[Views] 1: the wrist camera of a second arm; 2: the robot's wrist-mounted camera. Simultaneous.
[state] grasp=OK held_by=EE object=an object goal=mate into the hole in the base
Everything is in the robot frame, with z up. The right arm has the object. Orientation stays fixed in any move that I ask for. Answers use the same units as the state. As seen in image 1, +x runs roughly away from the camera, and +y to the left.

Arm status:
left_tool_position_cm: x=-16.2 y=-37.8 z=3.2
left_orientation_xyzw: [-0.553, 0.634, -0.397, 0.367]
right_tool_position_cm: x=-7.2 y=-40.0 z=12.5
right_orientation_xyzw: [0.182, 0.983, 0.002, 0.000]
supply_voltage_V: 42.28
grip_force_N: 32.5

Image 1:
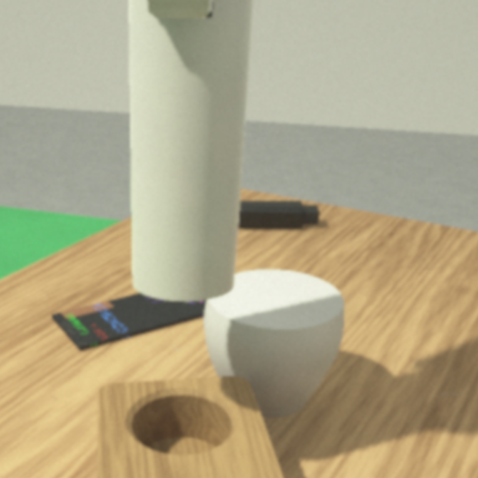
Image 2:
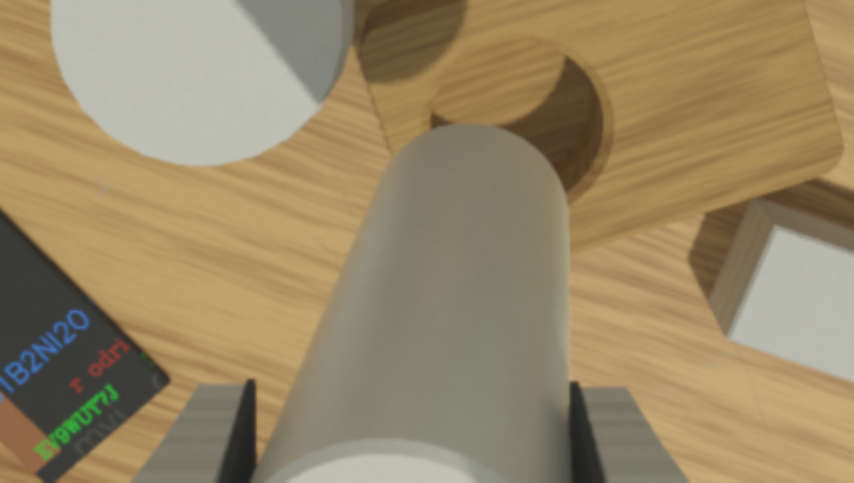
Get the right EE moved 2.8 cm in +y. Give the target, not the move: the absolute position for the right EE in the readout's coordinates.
x=-7.2 y=-37.2 z=12.5
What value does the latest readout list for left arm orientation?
[-0.553, 0.634, -0.397, 0.367]
